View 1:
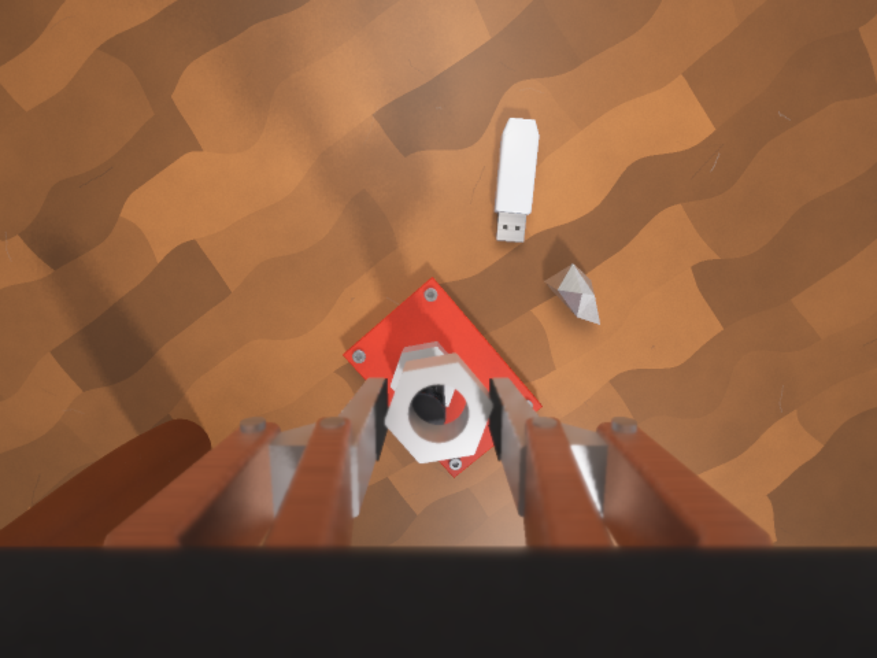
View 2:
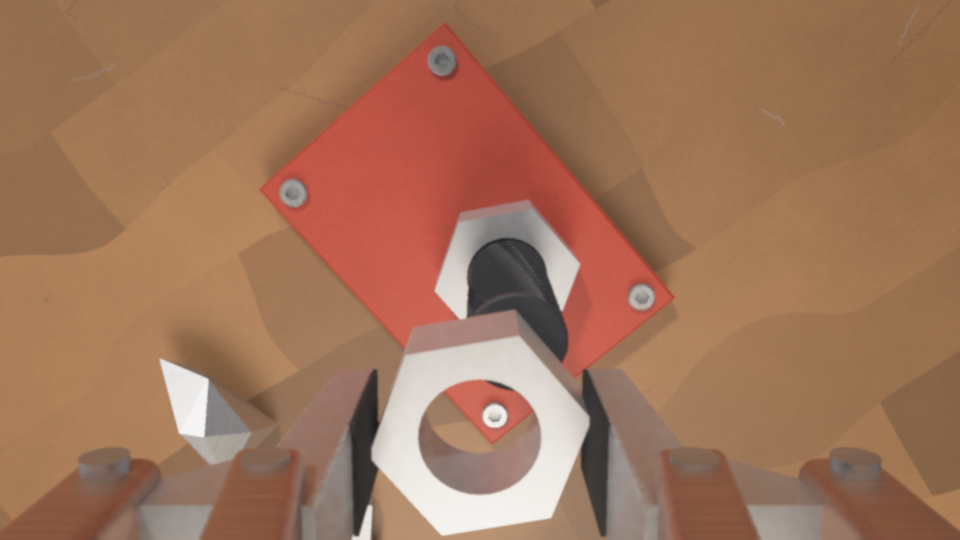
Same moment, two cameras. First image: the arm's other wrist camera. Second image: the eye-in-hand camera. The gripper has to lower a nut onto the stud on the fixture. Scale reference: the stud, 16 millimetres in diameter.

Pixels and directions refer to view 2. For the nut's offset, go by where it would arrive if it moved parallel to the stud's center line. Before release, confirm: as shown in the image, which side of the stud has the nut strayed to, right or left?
Left

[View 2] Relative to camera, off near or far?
Far

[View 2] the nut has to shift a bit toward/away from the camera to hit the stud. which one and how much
toward, 7.0 mm

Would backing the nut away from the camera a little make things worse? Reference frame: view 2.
Yes
